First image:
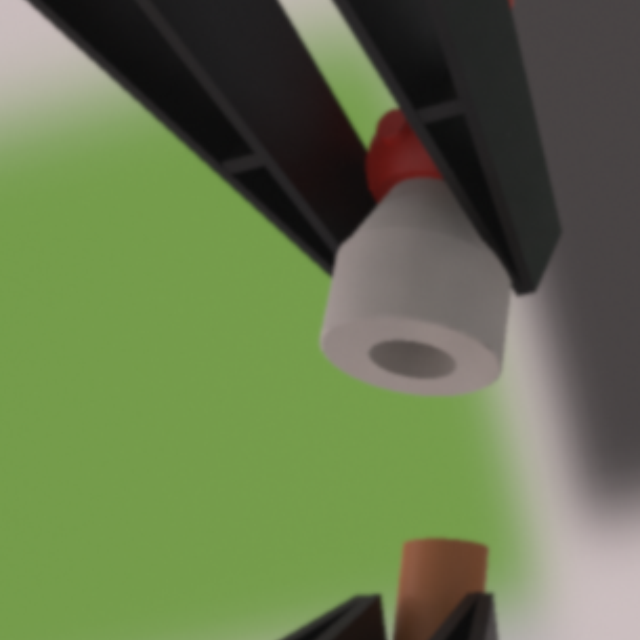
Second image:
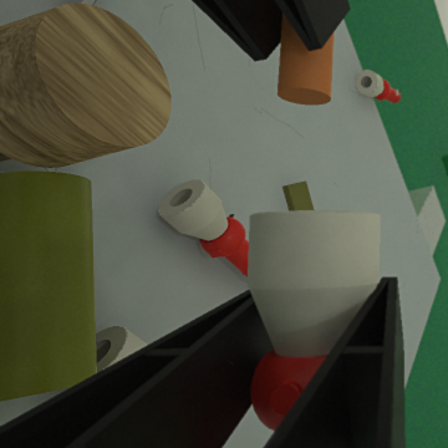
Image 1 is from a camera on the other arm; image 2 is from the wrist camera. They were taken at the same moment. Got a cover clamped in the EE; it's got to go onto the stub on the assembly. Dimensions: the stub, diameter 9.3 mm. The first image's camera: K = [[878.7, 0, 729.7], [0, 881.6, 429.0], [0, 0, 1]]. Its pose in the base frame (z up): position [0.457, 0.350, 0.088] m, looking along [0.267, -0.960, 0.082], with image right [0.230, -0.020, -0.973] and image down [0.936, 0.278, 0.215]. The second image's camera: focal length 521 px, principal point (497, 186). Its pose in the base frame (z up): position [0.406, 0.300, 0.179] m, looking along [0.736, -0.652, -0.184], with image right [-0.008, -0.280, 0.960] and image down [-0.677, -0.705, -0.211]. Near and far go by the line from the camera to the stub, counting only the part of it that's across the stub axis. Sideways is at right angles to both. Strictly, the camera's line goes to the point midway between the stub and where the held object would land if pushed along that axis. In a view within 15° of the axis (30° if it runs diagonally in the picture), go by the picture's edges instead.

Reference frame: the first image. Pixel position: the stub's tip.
(446, 546)

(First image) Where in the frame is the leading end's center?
(413, 360)

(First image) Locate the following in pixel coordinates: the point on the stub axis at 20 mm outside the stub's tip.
(462, 383)

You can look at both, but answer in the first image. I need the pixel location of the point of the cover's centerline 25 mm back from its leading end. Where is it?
(440, 190)

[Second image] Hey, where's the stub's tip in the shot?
(304, 96)

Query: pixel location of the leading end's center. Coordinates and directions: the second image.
(317, 214)

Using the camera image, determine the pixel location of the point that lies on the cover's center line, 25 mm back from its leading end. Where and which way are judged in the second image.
(314, 366)

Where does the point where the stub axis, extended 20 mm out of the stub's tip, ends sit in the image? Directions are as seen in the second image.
(298, 204)

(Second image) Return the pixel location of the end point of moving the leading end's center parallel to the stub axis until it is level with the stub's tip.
(324, 89)

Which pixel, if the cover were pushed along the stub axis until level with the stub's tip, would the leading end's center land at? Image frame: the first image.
(391, 544)

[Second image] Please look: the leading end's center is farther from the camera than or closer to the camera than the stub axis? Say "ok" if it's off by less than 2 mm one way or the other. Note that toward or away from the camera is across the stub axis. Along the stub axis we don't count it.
Closer

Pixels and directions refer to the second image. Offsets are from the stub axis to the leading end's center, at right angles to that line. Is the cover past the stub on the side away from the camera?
No

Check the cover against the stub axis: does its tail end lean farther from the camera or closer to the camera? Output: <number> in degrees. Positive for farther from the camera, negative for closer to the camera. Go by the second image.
3

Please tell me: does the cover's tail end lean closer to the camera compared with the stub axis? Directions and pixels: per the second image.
No

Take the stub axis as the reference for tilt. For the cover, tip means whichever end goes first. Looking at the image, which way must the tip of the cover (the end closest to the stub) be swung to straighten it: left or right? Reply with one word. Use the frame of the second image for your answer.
right

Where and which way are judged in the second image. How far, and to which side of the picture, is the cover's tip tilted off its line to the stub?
2° to the left

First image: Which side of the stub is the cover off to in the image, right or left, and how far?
Left, 5.9 mm

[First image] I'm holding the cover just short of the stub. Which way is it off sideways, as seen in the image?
Left.
